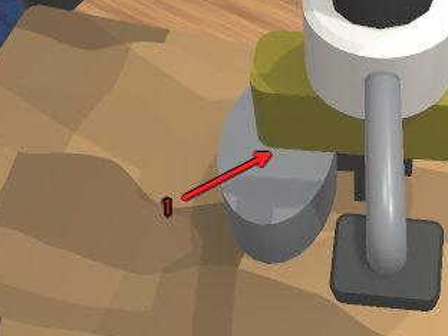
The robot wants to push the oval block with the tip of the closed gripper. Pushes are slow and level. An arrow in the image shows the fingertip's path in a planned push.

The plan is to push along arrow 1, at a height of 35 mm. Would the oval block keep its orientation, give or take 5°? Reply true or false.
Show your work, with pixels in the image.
The push goes from (184, 197) to (268, 154).
In the image, it goes mostly right.
The center of mass is at (280, 163). Projected to the push's height, it's at (278, 150).
The push's line passes through the center of mass.
Pushing right, through the center of mass, slides it with almost no turn.
Answer: true
